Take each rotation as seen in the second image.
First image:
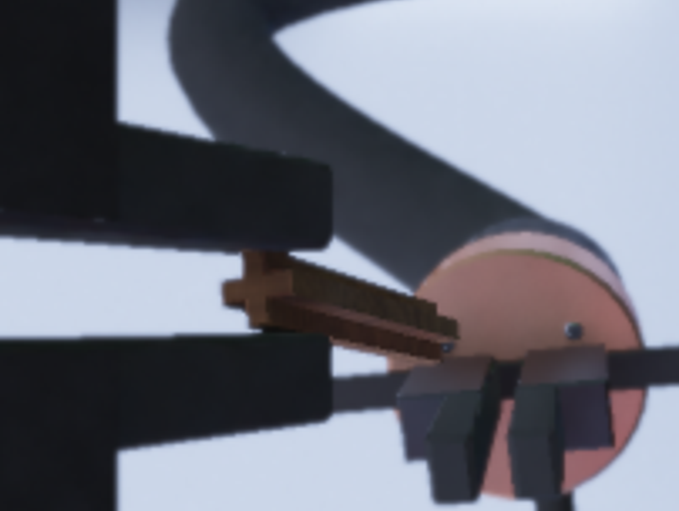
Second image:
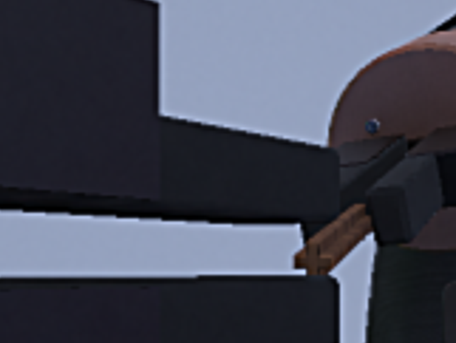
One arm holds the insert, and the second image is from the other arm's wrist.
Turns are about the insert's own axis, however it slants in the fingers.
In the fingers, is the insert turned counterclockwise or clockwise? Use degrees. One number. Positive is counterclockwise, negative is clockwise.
-9
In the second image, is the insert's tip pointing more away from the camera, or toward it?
Toward
